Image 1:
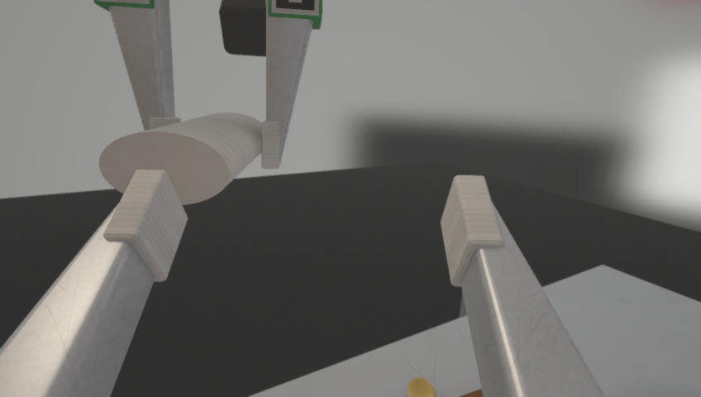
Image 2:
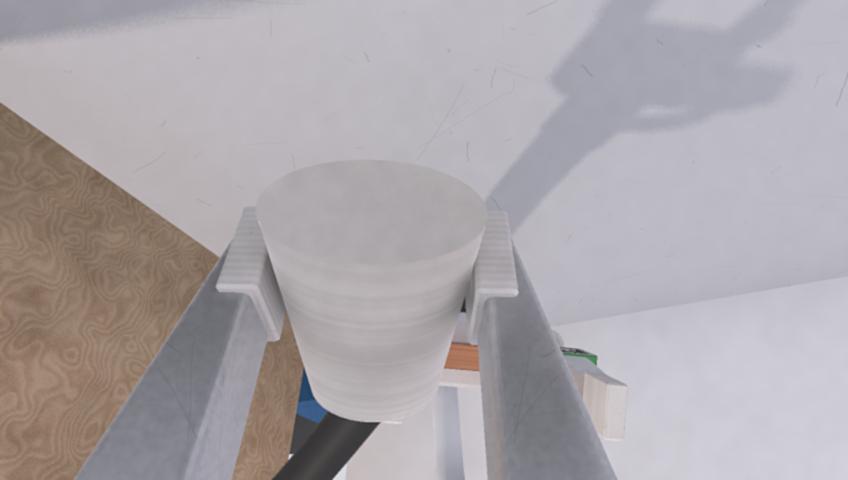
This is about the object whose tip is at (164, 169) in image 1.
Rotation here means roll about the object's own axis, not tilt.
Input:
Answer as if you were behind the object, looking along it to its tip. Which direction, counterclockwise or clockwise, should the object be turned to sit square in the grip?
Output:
clockwise
